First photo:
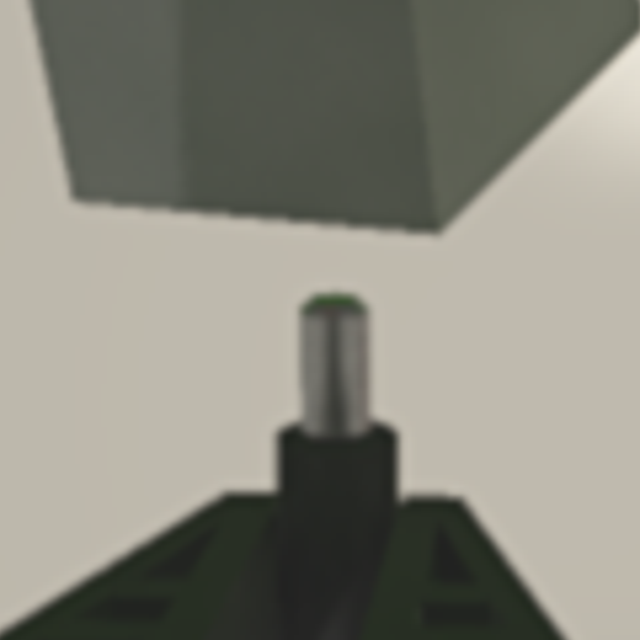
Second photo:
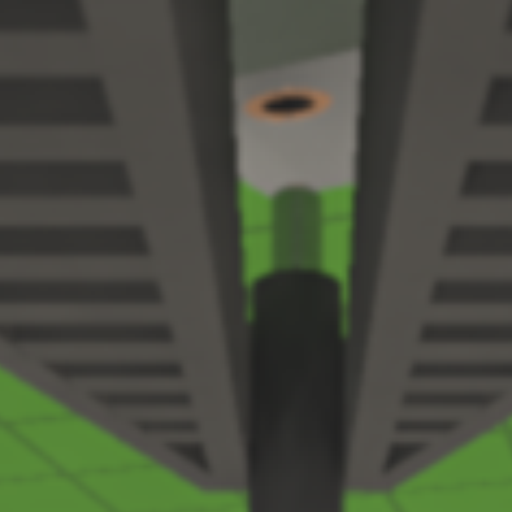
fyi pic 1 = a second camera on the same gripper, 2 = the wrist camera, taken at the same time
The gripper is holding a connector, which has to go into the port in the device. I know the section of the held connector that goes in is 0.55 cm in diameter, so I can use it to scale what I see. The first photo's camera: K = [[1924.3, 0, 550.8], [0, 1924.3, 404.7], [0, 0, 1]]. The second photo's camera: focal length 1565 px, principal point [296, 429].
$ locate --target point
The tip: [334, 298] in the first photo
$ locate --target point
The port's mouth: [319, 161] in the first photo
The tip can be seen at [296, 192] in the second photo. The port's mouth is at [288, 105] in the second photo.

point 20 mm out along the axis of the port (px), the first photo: [353, 395]
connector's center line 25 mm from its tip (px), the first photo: [339, 599]
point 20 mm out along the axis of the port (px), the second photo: [305, 284]
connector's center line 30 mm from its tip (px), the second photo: [296, 461]
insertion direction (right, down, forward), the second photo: [-0.09, -0.99, 0.14]
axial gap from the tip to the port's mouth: 10.4 mm
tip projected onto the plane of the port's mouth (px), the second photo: [287, 98]
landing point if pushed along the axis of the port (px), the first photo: [315, 171]

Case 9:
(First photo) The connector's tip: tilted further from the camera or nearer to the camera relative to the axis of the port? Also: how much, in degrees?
further, 9.9 degrees

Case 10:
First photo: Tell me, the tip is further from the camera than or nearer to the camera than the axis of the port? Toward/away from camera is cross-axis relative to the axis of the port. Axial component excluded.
nearer

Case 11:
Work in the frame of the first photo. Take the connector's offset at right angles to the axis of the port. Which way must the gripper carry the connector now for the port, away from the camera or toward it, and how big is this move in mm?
Away from the camera, 2.0 mm.

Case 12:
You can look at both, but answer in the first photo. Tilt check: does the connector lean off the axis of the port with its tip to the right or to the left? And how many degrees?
right, 7.0 degrees

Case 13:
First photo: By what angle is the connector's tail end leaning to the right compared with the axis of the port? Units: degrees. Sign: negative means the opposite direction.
-7.0

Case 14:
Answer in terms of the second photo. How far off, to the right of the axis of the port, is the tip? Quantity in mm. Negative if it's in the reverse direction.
0.0
